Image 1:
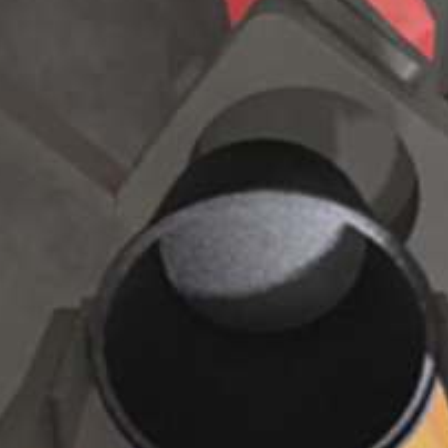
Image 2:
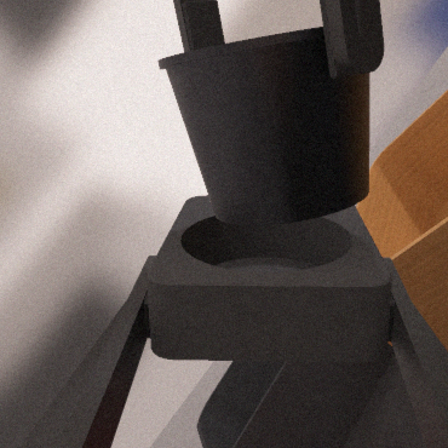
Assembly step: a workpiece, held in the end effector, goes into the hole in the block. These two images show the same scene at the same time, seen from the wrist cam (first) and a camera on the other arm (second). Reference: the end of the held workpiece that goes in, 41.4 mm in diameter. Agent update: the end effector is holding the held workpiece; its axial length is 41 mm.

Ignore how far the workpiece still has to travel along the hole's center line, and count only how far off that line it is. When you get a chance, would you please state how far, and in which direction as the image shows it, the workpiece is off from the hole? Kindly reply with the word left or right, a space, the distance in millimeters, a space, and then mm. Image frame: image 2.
right 6.7 mm

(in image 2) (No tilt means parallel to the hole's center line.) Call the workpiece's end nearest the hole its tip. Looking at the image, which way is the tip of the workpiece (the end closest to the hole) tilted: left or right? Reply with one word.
right

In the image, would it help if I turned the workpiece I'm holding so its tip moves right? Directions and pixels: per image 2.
No

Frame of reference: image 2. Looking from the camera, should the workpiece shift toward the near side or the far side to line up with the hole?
Far side

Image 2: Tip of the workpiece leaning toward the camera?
Yes
